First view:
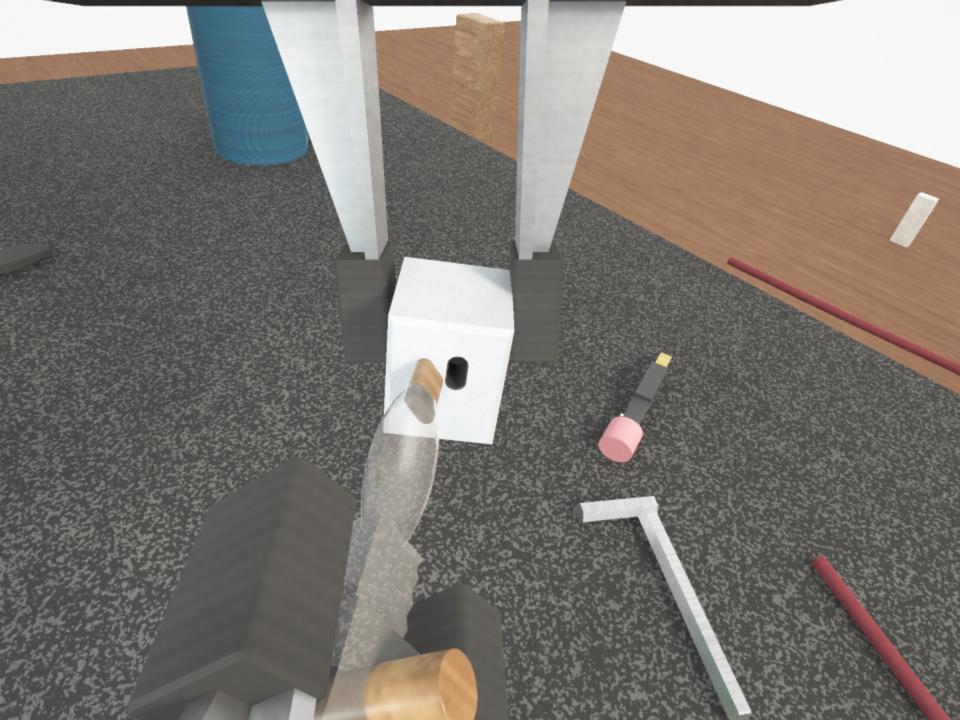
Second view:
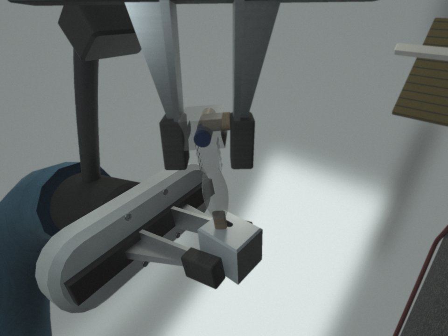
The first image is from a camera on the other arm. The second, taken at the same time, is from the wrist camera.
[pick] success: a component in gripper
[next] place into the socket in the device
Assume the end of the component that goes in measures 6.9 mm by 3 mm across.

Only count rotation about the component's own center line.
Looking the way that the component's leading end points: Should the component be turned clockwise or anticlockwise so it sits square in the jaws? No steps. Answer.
anticlockwise
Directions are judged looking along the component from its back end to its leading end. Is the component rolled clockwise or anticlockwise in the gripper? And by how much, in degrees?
clockwise, 5°
